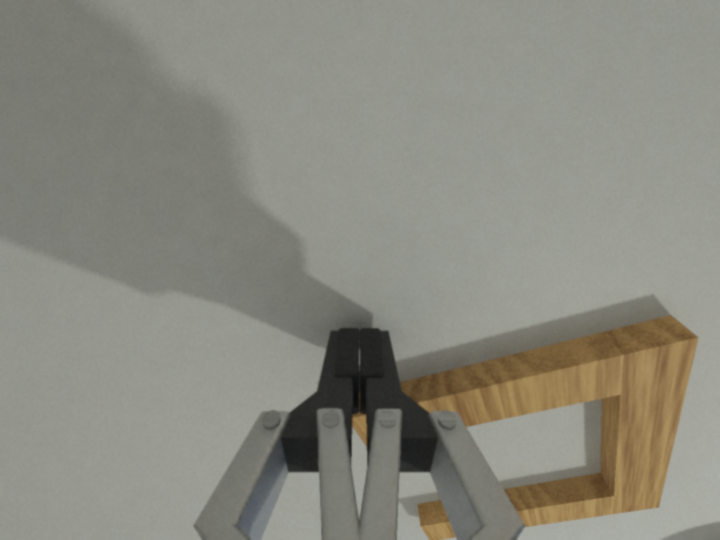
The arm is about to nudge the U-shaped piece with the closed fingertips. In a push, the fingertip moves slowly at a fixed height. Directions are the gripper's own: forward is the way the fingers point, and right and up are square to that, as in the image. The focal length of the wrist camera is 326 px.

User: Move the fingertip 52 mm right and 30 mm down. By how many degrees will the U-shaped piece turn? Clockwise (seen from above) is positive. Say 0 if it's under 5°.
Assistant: 0
